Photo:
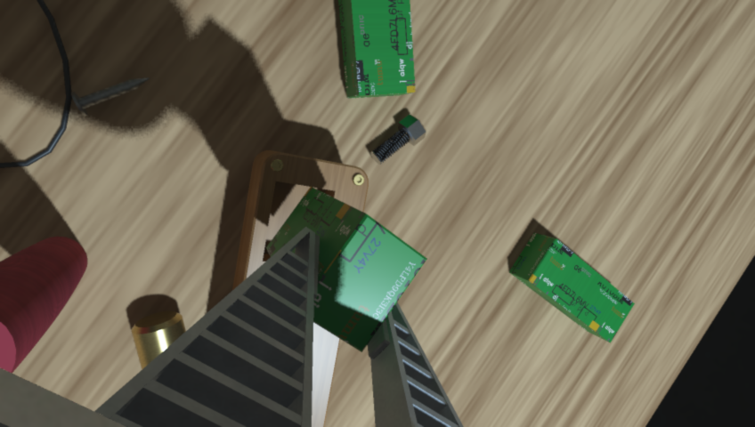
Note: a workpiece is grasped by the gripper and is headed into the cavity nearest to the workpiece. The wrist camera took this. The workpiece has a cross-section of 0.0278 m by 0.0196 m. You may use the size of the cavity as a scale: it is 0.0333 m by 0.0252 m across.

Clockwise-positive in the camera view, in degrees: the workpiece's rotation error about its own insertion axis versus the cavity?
26°

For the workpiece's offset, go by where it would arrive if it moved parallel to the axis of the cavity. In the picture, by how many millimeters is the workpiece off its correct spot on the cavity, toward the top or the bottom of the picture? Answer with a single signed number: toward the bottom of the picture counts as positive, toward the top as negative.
-1.3 mm

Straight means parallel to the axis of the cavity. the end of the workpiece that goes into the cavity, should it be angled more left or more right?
left
